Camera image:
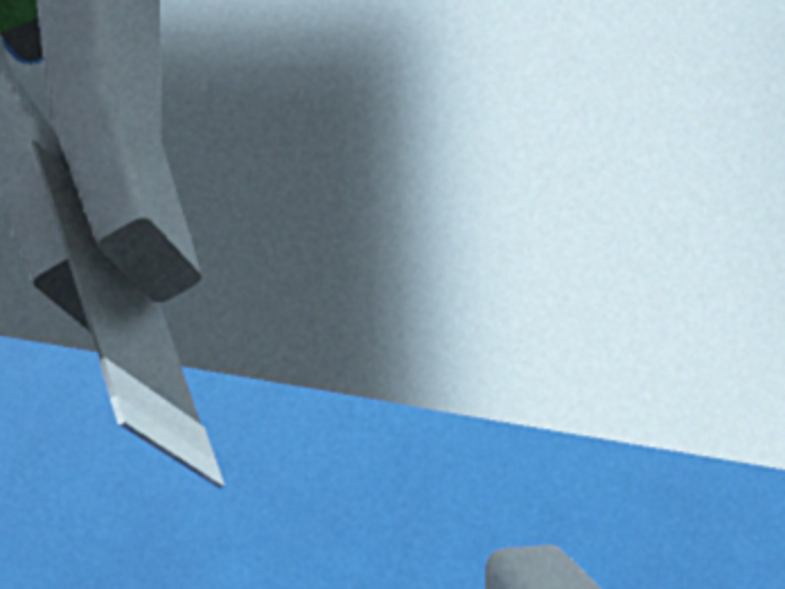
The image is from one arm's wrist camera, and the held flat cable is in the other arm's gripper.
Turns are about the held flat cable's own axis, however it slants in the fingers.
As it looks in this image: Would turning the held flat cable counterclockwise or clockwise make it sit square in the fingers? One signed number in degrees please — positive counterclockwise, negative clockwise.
-5
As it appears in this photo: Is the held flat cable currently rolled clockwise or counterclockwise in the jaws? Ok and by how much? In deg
Counterclockwise, 5 deg
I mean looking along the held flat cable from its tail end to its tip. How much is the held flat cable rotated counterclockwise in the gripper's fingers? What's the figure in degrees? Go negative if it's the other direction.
-5
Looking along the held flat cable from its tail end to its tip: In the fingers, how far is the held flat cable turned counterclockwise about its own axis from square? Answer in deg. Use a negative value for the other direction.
-5
